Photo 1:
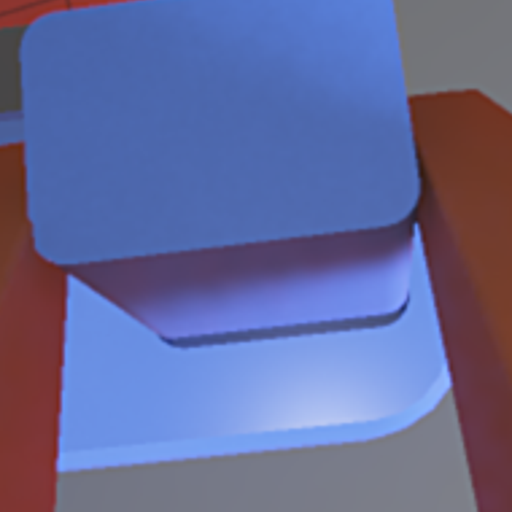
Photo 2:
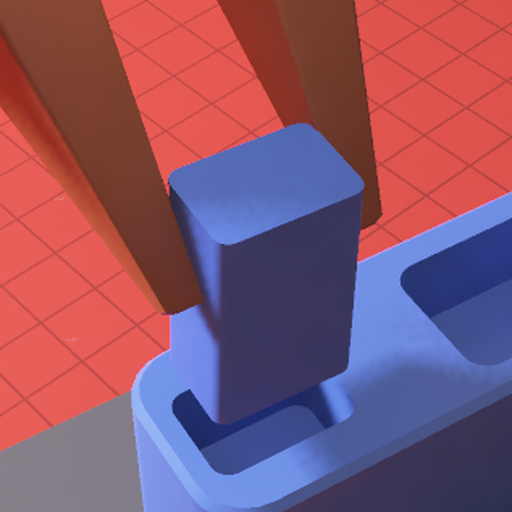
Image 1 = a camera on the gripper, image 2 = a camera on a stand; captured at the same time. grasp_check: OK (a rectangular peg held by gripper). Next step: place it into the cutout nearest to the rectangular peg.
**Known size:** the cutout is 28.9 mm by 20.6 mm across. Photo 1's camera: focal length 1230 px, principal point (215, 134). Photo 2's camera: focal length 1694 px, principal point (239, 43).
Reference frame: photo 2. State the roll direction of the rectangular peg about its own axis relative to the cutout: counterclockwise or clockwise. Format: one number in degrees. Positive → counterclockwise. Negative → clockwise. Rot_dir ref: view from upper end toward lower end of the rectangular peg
0.0

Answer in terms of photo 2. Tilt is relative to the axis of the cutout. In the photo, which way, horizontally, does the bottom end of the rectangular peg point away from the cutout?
Left

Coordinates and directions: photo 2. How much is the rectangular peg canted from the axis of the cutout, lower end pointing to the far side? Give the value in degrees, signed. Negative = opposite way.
0.3

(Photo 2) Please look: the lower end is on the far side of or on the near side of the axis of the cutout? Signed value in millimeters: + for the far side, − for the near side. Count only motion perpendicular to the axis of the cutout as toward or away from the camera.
0.7

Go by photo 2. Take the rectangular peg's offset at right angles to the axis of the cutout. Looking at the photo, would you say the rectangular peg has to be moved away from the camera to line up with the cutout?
No

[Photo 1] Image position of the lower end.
(268, 235)

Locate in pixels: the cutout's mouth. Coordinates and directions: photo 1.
(273, 246)

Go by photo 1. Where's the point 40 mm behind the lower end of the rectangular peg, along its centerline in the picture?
(217, 126)

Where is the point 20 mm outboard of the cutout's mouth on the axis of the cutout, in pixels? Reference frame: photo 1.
(264, 212)

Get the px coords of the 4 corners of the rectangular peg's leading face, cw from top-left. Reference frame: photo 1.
(133, 164), (387, 131), (412, 310), (146, 340)

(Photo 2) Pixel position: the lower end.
(259, 360)

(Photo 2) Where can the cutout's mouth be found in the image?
(262, 405)

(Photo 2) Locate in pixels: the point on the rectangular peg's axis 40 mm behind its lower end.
(265, 195)

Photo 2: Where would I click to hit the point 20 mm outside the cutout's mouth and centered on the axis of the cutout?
(259, 330)

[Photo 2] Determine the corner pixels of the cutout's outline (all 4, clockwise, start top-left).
(164, 400), (301, 336), (362, 410), (221, 481)

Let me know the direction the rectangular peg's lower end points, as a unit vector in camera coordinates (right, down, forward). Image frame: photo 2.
[-0.02, 0.78, 0.63]

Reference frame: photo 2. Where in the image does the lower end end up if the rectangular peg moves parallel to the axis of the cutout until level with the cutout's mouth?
(261, 403)

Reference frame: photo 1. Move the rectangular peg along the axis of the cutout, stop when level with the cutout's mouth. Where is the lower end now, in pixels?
(273, 252)
